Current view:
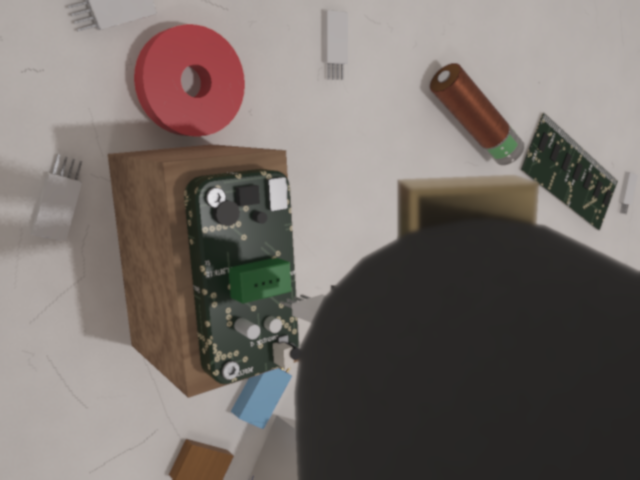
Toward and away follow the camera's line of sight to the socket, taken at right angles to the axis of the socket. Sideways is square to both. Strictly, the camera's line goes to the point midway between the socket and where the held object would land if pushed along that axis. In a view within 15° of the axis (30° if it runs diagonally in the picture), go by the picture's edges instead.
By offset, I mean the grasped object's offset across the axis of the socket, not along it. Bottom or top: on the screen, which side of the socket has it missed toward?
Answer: bottom
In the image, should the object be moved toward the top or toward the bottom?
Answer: Top
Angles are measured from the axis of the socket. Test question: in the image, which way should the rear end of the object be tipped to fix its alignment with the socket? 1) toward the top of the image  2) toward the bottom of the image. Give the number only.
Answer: 2
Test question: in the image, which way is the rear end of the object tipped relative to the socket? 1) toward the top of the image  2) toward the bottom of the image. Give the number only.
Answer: 1
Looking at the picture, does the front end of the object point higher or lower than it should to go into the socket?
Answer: lower
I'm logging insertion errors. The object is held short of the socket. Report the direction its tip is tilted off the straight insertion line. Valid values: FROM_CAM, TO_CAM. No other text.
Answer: TO_CAM
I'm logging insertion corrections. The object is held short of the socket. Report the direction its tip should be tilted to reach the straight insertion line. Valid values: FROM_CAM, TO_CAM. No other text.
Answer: FROM_CAM
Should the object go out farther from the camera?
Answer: No
